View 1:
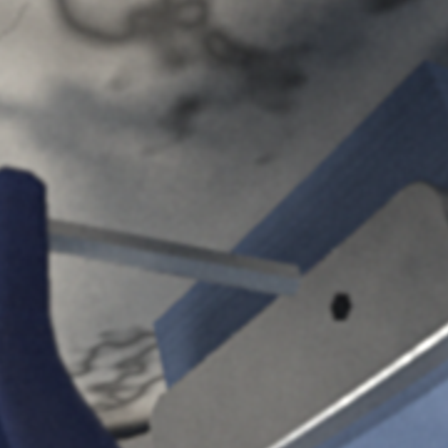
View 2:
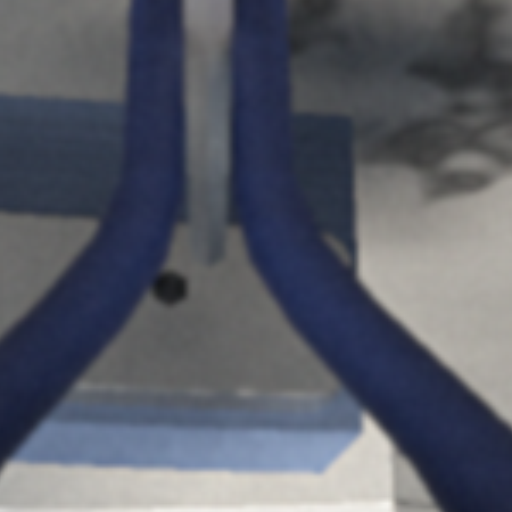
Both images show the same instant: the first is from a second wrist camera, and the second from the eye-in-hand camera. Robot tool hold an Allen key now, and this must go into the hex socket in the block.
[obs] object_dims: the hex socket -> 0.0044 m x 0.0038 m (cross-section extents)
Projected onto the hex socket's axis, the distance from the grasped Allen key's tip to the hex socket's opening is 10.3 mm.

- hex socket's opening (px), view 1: [340, 306]
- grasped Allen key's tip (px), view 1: [293, 281]
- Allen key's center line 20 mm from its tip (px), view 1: [143, 253]
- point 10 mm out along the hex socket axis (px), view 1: [282, 298]
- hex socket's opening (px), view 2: [169, 287]
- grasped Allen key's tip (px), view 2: [208, 250]
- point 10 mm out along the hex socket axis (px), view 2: [178, 255]
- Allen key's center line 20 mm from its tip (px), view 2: [208, 145]
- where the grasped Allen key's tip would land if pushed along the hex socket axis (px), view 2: [196, 284]
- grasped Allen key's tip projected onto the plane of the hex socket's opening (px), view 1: [354, 291]
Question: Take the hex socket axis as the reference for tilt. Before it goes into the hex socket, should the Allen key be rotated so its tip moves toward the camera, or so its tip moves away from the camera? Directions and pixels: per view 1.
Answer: It should be rotated so its tip moves away from the camera.
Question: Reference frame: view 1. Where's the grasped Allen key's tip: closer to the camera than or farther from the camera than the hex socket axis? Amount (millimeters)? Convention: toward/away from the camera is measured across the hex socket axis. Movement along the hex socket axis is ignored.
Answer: 2.0 mm closer
